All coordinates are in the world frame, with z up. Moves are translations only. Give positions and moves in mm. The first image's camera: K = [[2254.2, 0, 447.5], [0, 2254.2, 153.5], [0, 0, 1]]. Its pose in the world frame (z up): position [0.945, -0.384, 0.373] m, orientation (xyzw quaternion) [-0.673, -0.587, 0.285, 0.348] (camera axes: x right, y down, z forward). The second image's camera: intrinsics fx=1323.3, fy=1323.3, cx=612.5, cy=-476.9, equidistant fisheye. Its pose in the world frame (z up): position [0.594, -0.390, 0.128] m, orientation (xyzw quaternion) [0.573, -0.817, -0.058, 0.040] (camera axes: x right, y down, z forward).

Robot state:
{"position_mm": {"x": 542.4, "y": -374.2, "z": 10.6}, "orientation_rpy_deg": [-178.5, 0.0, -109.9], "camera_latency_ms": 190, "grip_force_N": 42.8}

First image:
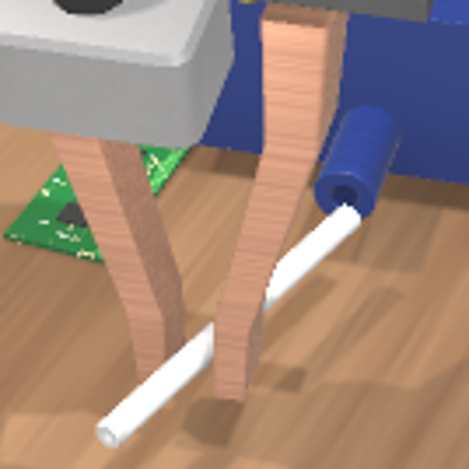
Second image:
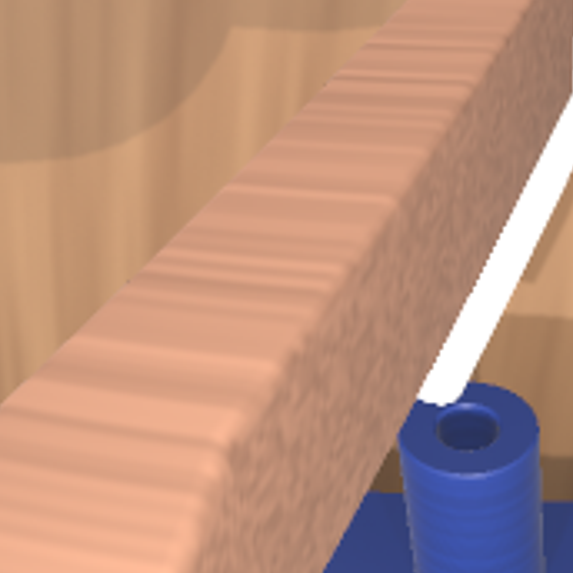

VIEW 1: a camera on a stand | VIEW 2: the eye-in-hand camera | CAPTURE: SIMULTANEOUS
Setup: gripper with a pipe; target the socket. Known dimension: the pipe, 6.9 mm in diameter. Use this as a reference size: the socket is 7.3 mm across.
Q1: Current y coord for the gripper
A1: -374.2 mm
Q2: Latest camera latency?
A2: 190 ms
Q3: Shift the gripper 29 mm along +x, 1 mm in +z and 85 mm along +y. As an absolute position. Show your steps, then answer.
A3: Now at {"x": 542.4, "y": -374.2, "z": 10.6}
Move by {"x": 29.0, "y": 85.0, "z": 1.0}
x: 542.4 + 29.0 = 571.4
y: -374.2 + 85.0 = -289.2
z: 10.6 + 1.0 = 11.6
=> {"x": 571.4, "y": -289.2, "z": 11.6}
